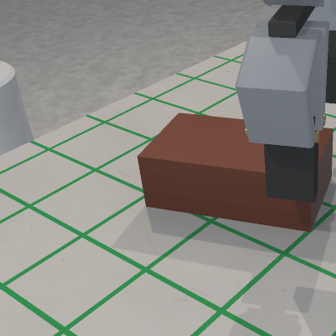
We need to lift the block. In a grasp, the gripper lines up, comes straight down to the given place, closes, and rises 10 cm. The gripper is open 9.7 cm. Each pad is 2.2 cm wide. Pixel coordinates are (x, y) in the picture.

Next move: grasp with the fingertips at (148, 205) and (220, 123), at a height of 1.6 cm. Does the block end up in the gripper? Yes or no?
Yes
